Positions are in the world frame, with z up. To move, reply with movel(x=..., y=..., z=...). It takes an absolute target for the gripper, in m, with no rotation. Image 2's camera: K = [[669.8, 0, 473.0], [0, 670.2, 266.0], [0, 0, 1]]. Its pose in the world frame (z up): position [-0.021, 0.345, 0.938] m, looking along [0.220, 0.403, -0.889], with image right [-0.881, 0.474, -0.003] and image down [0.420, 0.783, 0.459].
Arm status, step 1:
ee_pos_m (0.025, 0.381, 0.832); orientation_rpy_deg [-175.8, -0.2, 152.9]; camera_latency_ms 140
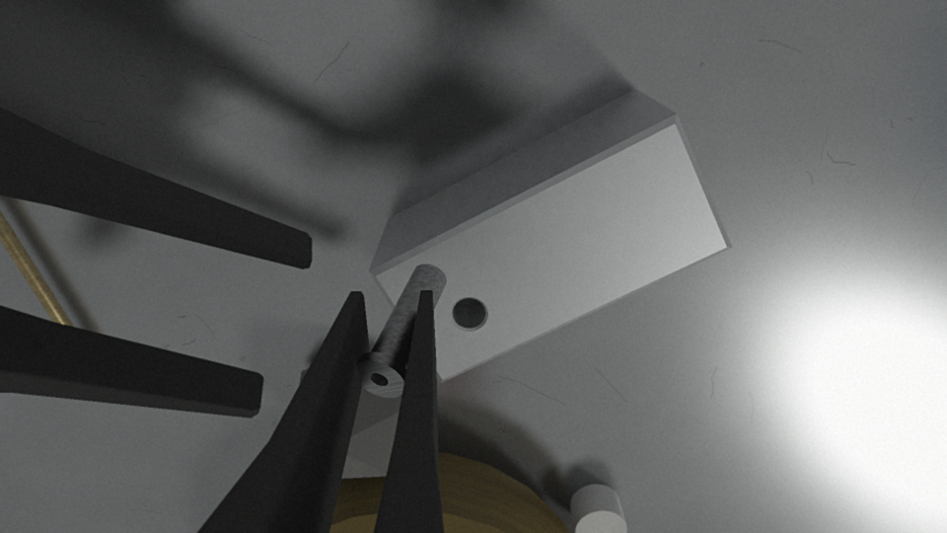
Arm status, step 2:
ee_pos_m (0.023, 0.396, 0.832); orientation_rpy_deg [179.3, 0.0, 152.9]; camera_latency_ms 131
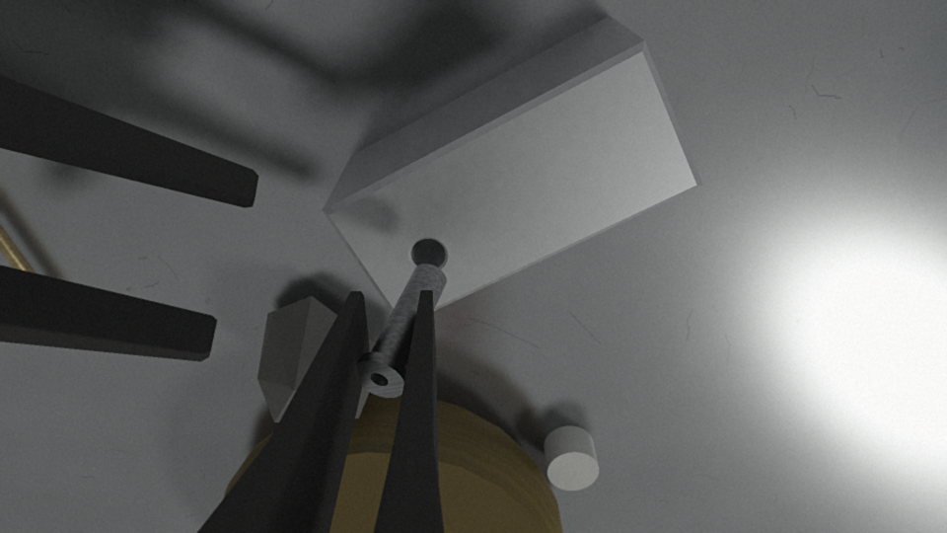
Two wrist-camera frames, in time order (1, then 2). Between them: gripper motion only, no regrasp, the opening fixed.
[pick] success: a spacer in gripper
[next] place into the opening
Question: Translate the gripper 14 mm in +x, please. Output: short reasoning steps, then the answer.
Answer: Now at (0.023, 0.396, 0.832)
Move by (0.014, 0.000, 0.000)
x: 0.023 + 0.014 = 0.037
y: 0.396 + 0.000 = 0.396
z: 0.832 + 0.000 = 0.832
Final answer: movel(x=0.037, y=0.396, z=0.832)
